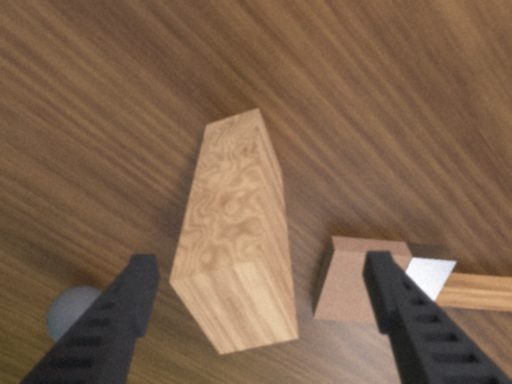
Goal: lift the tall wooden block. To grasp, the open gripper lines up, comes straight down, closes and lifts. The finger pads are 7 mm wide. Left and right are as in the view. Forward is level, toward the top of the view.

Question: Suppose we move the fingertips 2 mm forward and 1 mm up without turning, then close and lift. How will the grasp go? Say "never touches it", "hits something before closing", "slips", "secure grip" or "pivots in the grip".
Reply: secure grip

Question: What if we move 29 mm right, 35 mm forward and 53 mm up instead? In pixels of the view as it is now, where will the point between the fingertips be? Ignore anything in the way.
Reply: (508, 373)

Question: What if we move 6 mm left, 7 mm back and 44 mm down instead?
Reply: (243, 193)

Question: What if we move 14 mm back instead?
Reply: (260, 297)

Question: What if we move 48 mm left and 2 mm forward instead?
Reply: (88, 260)

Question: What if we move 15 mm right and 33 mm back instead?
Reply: (304, 335)

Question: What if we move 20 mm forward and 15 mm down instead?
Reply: (260, 176)

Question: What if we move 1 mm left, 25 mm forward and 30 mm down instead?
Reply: (255, 136)

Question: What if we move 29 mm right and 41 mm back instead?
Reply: (342, 349)
